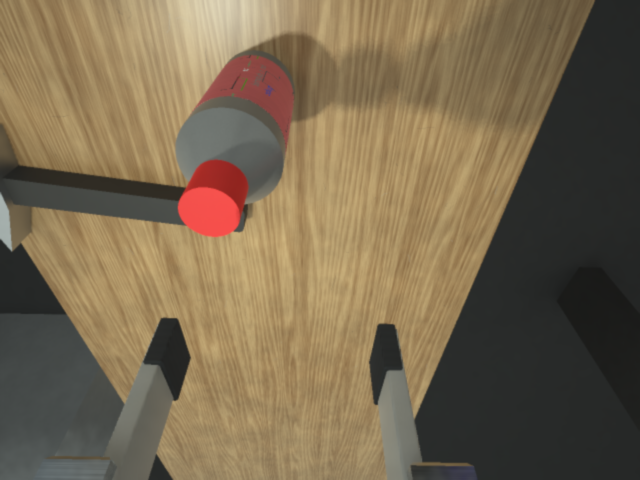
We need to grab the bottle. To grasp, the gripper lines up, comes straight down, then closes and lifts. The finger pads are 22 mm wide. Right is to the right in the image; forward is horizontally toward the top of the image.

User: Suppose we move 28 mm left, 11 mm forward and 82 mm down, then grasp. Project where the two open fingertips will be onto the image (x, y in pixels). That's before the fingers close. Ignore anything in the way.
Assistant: [170, 190] and [303, 195]

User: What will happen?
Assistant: It's held firmly, and lifts cleanly.

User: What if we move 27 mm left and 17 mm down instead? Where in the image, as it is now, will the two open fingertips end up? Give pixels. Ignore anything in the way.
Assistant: [129, 301] and [300, 306]

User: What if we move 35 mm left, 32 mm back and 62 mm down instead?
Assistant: [167, 276] and [292, 280]
